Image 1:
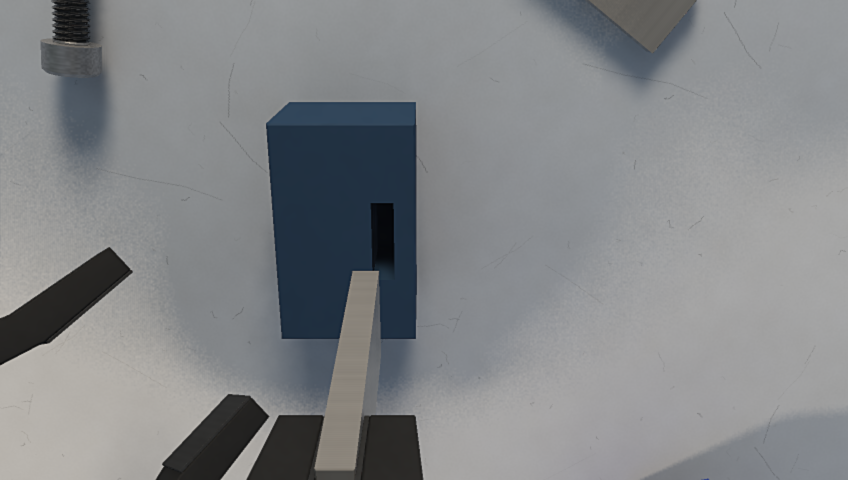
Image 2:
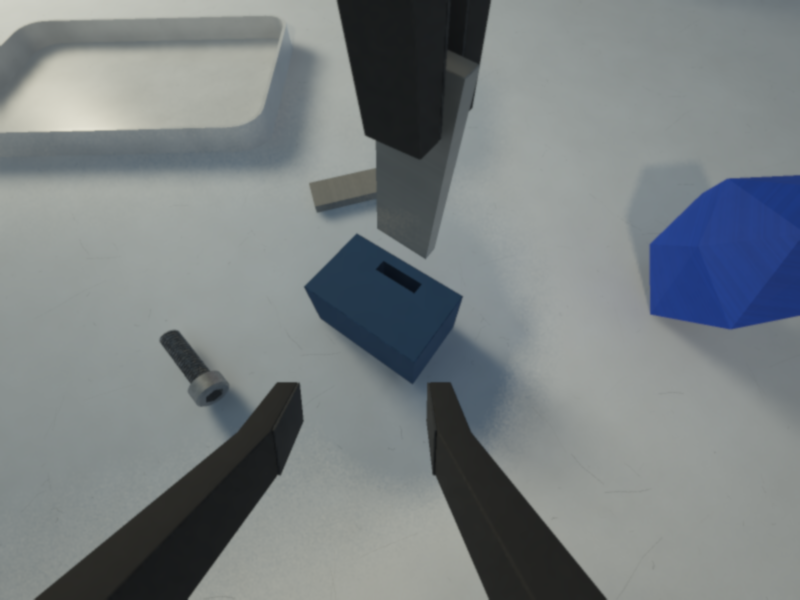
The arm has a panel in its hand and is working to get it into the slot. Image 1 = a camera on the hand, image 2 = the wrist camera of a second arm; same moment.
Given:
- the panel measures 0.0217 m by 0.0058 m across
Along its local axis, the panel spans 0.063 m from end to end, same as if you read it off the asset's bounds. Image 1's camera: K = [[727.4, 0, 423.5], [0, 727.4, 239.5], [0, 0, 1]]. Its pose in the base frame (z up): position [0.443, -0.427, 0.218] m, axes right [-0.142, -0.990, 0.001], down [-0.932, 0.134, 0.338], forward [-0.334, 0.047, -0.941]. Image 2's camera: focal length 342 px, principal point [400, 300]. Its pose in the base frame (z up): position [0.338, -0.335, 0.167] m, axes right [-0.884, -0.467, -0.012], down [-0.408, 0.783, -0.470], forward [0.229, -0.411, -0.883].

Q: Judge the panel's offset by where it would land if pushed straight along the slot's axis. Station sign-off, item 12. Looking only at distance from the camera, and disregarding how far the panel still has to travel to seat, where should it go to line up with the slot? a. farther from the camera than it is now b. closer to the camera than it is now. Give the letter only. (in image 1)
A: b
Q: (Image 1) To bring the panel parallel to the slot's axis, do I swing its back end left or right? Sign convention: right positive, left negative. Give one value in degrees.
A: -1
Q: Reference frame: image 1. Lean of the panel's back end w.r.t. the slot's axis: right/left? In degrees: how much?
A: 1 degree right
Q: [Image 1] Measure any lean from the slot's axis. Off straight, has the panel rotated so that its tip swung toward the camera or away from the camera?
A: Toward the camera
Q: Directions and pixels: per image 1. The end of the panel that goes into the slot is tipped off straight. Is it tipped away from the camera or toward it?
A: toward
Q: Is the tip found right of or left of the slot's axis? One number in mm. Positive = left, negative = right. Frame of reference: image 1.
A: 1.0
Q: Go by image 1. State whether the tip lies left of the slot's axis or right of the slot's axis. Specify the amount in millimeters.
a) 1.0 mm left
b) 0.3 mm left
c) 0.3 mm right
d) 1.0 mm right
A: a
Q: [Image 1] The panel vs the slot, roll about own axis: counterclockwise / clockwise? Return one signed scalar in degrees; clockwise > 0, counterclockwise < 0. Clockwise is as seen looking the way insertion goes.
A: 0
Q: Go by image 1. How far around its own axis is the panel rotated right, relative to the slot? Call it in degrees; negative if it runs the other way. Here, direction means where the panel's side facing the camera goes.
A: 0
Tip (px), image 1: [367, 313]
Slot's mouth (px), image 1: [382, 242]
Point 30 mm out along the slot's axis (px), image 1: [376, 286]
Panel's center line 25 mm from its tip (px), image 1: [358, 376]
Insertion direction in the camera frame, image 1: [0.00, -0.34, 0.94]
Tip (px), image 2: [405, 238]
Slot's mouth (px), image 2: [398, 276]
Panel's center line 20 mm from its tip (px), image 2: [409, 200]
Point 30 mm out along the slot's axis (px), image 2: [397, 234]
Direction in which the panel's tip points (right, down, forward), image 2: [-0.05, 0.43, 0.90]
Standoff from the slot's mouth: 33.3 mm
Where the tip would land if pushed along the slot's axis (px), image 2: [405, 285]
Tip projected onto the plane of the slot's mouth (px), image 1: [376, 260]
